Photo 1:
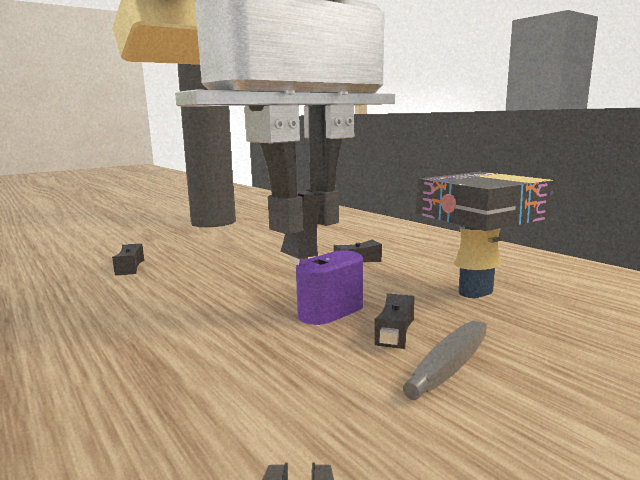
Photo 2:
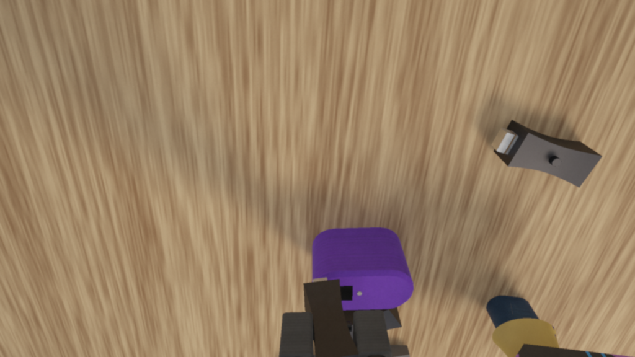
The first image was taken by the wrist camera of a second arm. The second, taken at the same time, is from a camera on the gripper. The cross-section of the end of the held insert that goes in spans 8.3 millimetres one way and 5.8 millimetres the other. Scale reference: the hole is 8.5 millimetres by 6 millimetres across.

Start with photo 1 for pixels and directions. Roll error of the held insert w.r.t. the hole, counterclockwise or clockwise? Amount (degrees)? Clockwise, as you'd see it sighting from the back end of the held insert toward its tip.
0°

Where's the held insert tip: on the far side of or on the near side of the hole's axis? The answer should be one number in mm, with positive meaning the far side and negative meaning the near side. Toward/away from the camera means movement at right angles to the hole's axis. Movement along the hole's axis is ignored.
-2.5

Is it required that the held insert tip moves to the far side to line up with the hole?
yes

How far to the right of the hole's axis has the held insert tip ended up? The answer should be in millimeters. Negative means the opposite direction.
-11.9

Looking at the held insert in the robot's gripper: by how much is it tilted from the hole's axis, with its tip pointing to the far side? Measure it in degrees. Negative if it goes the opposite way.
-3

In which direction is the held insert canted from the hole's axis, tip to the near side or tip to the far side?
near side

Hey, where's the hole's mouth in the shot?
(319, 261)

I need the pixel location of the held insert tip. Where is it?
(298, 262)

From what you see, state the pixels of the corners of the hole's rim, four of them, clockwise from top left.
(310, 261), (318, 259), (329, 262), (321, 264)

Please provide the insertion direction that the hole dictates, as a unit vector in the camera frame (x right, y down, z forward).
[0.02, 0.97, 0.26]

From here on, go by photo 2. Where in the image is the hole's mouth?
(345, 293)

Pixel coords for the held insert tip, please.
(319, 285)

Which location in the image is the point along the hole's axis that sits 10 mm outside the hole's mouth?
(347, 311)

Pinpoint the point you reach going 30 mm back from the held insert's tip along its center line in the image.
(332, 349)

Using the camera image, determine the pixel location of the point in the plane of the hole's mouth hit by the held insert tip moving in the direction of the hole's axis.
(319, 283)

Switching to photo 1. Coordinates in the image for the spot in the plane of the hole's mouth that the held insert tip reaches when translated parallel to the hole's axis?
(298, 264)

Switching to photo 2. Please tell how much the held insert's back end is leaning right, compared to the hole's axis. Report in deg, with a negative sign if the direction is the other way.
8

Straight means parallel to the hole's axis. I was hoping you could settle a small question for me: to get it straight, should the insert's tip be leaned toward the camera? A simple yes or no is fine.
No

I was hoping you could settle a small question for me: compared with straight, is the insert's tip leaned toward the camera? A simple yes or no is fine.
Yes

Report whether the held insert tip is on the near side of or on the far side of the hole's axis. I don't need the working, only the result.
near side
